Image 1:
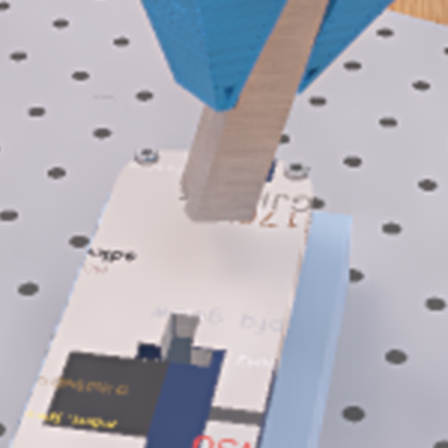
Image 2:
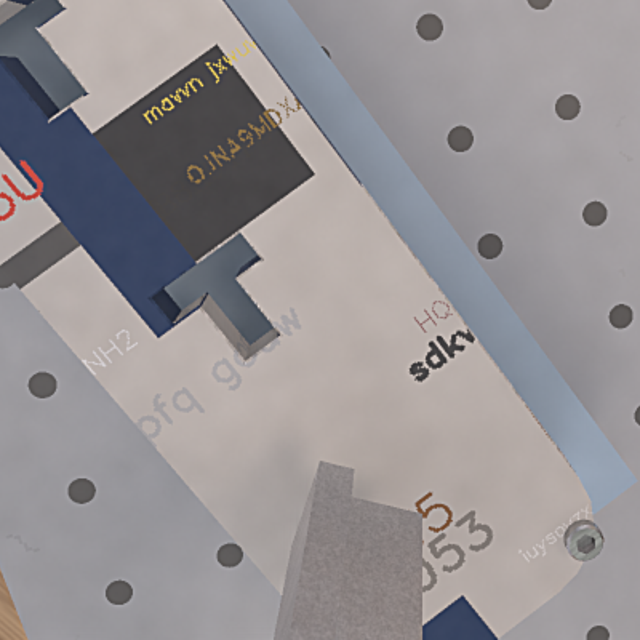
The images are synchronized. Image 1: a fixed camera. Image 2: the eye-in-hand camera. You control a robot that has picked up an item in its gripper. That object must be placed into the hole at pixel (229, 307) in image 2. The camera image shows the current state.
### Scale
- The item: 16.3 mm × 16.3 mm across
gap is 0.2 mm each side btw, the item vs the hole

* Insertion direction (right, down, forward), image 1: [0.01, 0.82, 0.58]
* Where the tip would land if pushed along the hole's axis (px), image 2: (357, 469)
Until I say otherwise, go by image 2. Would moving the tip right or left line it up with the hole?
Left
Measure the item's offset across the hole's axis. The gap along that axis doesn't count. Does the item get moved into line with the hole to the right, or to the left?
left
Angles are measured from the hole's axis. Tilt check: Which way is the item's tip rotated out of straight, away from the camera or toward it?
The tip is rotated 16° toward the camera.
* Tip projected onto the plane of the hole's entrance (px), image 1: (207, 246)
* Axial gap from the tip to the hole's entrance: 13.2 mm
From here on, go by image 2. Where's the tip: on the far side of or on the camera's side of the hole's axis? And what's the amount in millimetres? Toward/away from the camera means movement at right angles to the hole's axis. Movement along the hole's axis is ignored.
Far side, 24.8 mm
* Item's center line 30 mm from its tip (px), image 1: (243, 91)
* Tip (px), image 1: (206, 201)
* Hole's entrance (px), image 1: (178, 336)
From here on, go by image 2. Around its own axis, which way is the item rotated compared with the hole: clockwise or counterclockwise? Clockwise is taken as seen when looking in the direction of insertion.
Counterclockwise
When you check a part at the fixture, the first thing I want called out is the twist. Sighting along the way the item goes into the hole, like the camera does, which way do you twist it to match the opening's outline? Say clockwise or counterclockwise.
clockwise
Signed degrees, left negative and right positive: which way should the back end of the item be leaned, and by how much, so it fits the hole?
+5°
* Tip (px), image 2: (361, 516)
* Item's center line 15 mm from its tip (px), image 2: (351, 615)
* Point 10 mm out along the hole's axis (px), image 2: (220, 328)
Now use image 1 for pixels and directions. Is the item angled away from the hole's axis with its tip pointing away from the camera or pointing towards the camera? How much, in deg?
Towards, 6°
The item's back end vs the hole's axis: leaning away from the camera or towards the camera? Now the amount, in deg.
Away, 6°
